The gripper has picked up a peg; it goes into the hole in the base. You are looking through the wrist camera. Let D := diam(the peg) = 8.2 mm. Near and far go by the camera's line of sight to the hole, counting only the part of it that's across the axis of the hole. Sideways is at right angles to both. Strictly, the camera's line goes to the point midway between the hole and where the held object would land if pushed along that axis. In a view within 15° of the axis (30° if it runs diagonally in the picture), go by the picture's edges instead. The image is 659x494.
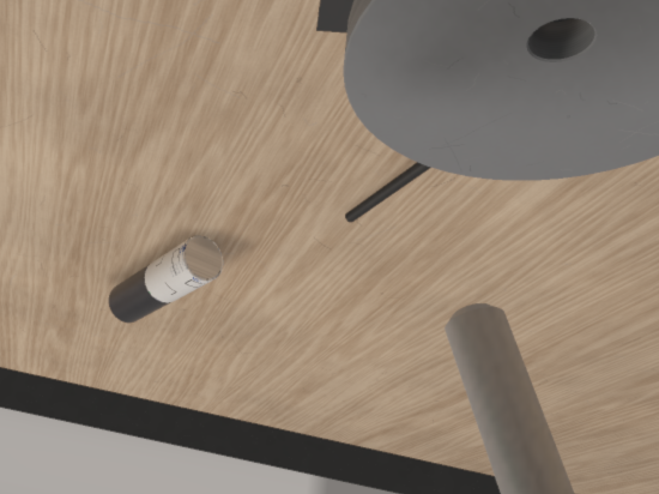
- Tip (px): (471, 312)
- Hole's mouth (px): (561, 40)
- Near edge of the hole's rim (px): (562, 19)
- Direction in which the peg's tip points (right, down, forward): [-0.12, -0.87, 0.47]
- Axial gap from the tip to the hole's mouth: 38.7 mm
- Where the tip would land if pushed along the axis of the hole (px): (475, 92)
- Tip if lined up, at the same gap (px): (568, 281)
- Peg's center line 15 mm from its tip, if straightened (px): (468, 413)
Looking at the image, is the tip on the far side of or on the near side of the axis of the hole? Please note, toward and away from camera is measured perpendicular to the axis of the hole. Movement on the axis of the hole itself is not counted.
Far side
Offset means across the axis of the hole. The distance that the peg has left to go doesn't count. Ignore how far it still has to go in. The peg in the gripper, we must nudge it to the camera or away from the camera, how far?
To the camera, 9.5 mm.
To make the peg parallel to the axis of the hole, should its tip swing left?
No
